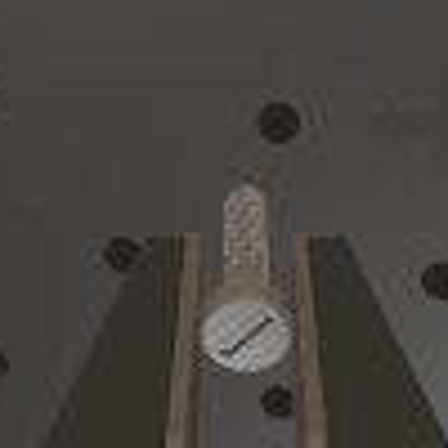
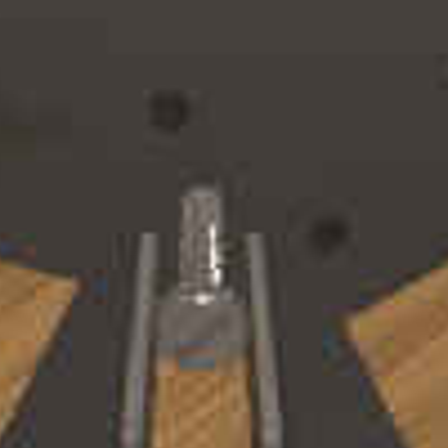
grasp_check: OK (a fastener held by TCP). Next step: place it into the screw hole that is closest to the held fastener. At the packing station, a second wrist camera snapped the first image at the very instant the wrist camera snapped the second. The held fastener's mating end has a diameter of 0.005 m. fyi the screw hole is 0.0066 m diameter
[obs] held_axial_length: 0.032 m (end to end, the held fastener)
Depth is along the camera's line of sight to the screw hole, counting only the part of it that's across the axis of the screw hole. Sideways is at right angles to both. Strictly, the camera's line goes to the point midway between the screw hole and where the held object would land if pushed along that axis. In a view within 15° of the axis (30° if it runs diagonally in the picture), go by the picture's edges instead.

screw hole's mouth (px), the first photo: (278, 122)
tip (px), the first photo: (246, 202)
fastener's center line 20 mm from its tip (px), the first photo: (246, 280)
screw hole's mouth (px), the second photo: (169, 112)
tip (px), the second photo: (201, 203)
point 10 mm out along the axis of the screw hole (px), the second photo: (184, 140)
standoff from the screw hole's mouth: 29.2 mm
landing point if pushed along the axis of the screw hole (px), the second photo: (154, 113)
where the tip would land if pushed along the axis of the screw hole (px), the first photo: (292, 124)

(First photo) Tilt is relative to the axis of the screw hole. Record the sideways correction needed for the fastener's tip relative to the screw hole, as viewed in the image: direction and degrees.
Right, 12°

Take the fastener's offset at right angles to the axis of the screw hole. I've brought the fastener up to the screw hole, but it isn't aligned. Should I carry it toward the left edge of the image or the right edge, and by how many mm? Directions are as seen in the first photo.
The left edge, 1.9 mm
